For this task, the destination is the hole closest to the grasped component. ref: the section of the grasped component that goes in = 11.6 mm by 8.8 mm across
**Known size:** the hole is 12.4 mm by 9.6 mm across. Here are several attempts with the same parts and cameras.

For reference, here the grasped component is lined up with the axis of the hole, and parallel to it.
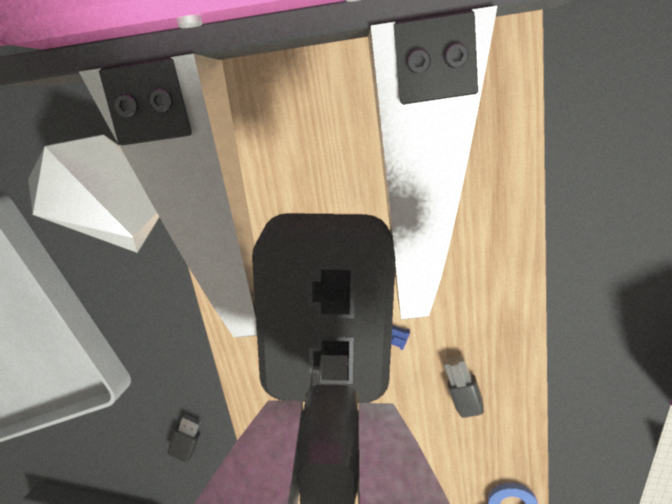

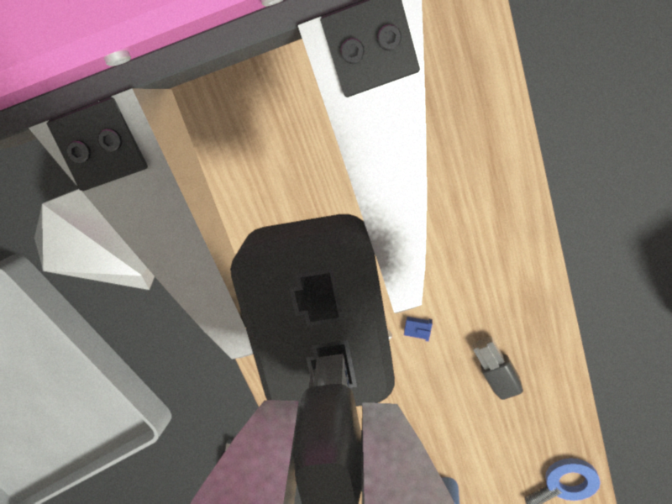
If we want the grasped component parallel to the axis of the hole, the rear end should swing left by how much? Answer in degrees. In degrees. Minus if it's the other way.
0
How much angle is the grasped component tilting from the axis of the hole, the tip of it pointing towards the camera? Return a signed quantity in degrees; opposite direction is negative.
0
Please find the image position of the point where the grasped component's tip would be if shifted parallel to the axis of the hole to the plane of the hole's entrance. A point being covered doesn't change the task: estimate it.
[334, 366]
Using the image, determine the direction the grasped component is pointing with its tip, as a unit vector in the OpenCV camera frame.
[0.04, -0.36, 0.93]
